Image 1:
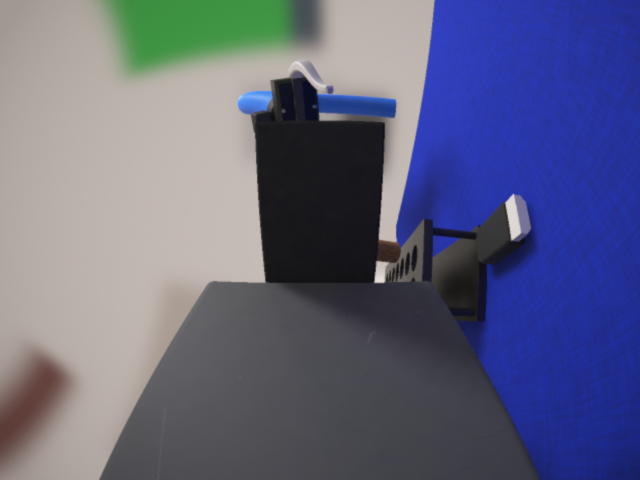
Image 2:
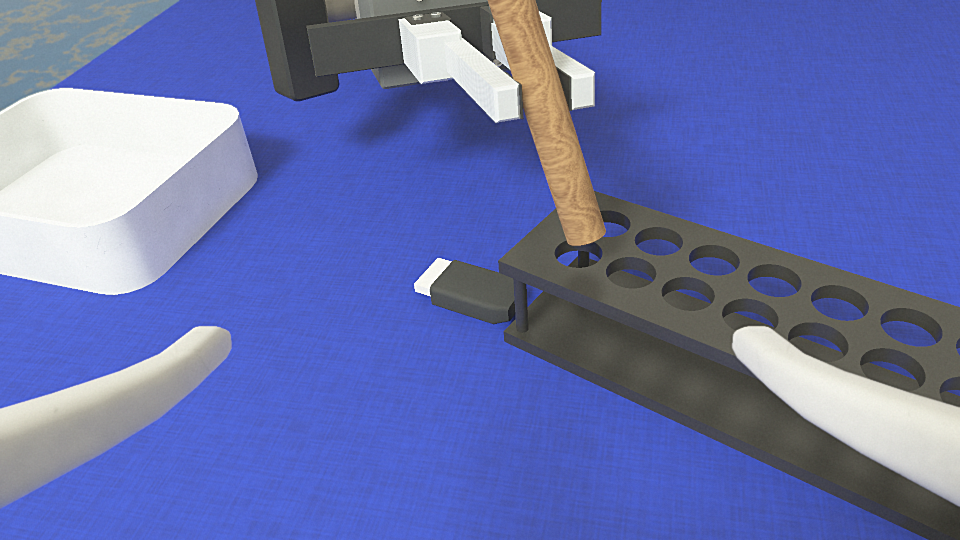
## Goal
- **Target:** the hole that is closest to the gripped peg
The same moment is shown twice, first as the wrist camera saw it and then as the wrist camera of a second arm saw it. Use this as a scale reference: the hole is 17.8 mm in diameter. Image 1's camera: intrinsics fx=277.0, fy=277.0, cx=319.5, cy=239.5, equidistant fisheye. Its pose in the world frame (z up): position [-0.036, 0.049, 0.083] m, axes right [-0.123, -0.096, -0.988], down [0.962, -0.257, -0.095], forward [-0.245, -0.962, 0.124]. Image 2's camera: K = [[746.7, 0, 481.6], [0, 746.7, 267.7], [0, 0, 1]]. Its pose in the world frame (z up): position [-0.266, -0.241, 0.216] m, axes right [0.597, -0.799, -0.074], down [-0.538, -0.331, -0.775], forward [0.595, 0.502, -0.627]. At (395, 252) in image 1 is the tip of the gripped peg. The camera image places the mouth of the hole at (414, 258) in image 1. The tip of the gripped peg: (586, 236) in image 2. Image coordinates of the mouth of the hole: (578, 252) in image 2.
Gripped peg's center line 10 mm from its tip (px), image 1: (382, 250)
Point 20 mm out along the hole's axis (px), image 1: (384, 255)
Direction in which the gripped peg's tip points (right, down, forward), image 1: [0.96, 0.13, 0.25]
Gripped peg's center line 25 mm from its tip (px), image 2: (566, 171)
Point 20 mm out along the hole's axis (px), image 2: (578, 208)
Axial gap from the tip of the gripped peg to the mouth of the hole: 12.3 mm
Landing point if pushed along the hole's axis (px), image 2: (586, 263)
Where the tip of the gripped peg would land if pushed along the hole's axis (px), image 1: (412, 254)

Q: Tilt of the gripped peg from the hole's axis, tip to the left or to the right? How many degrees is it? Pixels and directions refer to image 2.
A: Right, 17°

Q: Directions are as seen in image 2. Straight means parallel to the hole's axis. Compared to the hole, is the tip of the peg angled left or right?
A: Right.

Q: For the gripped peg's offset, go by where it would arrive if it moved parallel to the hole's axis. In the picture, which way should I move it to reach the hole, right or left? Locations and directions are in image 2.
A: left

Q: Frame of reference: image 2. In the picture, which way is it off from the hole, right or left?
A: right

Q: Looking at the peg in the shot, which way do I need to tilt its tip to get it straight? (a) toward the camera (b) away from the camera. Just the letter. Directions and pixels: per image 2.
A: b

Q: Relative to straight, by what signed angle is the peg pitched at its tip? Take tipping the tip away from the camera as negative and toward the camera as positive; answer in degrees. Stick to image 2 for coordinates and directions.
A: +14°

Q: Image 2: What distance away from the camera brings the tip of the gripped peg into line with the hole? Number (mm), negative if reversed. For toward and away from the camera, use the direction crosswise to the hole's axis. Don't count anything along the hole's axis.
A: 6.0
